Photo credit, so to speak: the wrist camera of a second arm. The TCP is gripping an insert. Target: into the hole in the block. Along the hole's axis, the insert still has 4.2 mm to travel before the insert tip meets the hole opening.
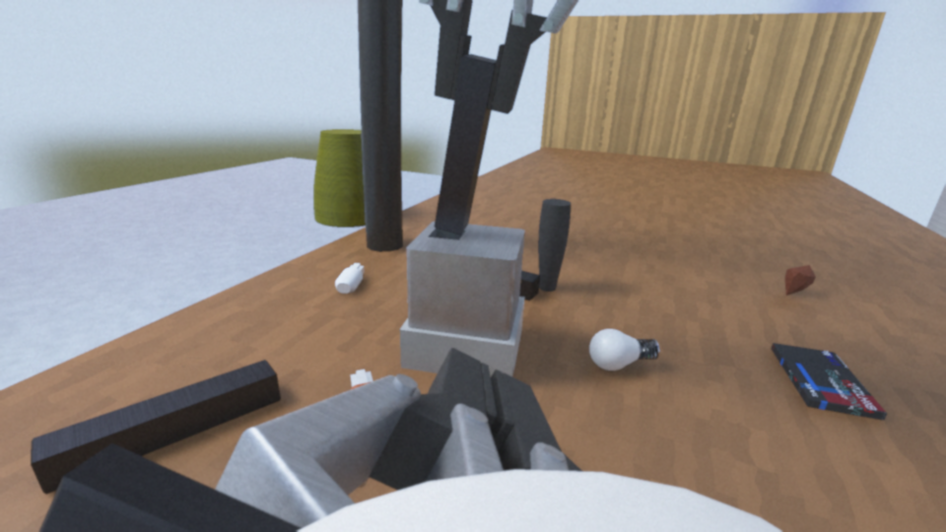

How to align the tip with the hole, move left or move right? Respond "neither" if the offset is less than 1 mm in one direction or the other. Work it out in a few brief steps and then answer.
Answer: Tip at (451, 226), hole at (447, 233)
Gap along the axis ≈ 4.2 mm
Pushed straight in, it lands at (451, 232)
Its miss has a component of 4.1 px right
Scale that way ≈ 1.53 px/mm
Offset = 4.1 / 1.53 = 2.7 mm
So: Left
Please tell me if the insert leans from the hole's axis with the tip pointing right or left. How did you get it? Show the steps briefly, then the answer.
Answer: Tip at (451, 226)
50 mm back along its center line: (464, 152)
If it were straight, that would be at (452, 148)
The difference has a component of 11.9 px right
At about 1.66 px/mm, that's 11.9 / 1.66 = 7.2 mm
Its back end leans asin(7.2 / 50) = 8° that way, so its tip points left
So: Left
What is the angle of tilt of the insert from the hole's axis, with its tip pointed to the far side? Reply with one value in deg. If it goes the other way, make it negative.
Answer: 9
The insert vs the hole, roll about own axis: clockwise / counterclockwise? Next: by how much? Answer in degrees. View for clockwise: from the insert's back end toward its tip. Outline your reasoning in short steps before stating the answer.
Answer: Across its tip, its midline runs from (439, 223) to (463, 230)
Matched to the hole, that would run from (439, 223) to (463, 229)
So it's rolled about 2° clockwise
So: Clockwise, 2°
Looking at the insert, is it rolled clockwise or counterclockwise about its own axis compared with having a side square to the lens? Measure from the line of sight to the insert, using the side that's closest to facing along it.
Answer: Clockwise
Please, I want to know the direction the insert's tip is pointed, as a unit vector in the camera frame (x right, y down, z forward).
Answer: [-0.19, 0.84, 0.51]
